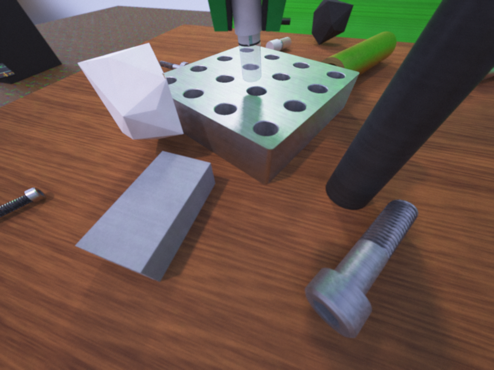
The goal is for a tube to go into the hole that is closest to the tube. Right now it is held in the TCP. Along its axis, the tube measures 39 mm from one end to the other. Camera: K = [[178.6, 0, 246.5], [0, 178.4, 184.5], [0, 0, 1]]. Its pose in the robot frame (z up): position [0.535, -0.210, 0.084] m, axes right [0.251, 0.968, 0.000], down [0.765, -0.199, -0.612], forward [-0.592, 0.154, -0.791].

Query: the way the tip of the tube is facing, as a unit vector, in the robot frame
[-0.03, 0.12, -0.99]
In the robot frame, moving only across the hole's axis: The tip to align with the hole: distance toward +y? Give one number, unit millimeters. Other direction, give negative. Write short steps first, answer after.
Move to the right ≈ 3.2 mm, along [0.29, 0.96, 0.00]
Move further from the camera ≈ 0.2 mm, along [-0.96, 0.29, 0.00]
y: 3.2 × 0.96 + 0.2 × 0.29 = 3.1 mm
Answer: 3.1
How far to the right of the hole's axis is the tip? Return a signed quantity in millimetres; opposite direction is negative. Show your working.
Tip at [252, 78], hole at [256, 90]
Gap along the axis ≈ 7.9 mm
Pushed straight in, it lands at [251, 90]
Its miss has a component of 4.8 px to the left
Scale that way ≈ 1.49 px/mm
Offset = 4.8 / 1.49 = 3.2 mm
Answer: -3.2
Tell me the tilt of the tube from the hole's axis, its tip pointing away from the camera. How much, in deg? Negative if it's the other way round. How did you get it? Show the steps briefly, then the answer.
If it were straight, the tube would be seen about 69° from end-on
It's seen about 65° from end-on
Its top leans 69 - 65 = 4° nearer to the camera, so its tip points further from the camera
Answer: 4
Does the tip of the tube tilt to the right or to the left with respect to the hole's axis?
Right
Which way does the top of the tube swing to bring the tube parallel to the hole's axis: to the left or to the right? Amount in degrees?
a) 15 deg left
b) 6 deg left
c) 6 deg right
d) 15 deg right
c
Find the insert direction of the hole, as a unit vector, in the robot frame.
[0.00, 0.00, -1.00]
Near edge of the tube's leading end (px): [251, 82]
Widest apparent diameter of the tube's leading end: 17 px
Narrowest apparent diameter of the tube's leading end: 8 px
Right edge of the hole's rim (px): [266, 91]
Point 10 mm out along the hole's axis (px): [257, 74]
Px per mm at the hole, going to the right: 1.5
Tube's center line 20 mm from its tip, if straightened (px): [252, 38]
